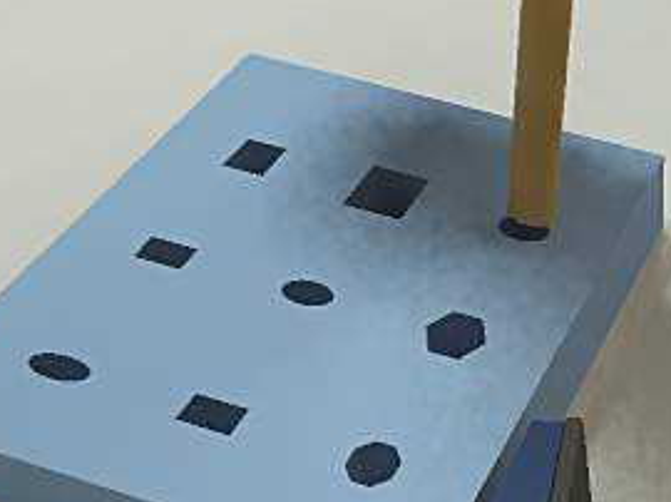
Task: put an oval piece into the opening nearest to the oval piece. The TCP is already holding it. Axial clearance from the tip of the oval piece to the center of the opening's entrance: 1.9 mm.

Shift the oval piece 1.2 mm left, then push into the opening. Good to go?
Not yet. Swing the oval piece's rear end 9.0 degrees left and 18.2 degrees towards the camera, pivoting on its lower end. Turn it 11.0 degrees counterclockwise, as seen from its rear end. Then make that move, and push it straight in.

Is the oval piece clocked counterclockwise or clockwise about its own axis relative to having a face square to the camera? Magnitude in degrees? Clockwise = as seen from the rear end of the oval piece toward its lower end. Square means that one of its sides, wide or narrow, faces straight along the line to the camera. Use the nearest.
33.2 degrees clockwise

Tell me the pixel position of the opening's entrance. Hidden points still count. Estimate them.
(523, 228)

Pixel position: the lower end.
(530, 219)

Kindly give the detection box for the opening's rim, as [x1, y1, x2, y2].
[498, 215, 549, 241]

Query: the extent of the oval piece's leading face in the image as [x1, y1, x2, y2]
[510, 212, 550, 227]

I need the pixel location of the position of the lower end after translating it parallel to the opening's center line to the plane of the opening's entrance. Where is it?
(531, 228)
